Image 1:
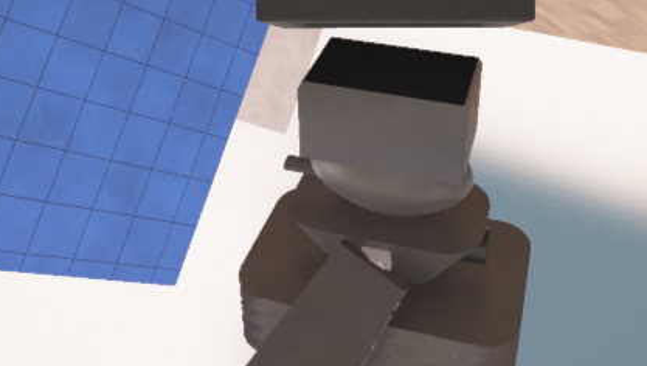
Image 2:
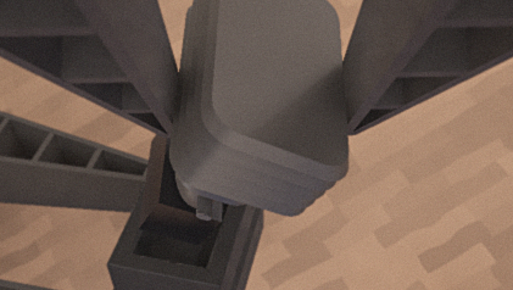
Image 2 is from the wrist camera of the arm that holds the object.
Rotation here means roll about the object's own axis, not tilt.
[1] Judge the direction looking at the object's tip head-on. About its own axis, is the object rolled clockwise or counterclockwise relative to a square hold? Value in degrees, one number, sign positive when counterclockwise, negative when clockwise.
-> 2
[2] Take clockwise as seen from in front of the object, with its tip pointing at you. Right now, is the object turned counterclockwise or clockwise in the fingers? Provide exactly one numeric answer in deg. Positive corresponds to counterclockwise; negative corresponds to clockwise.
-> 2
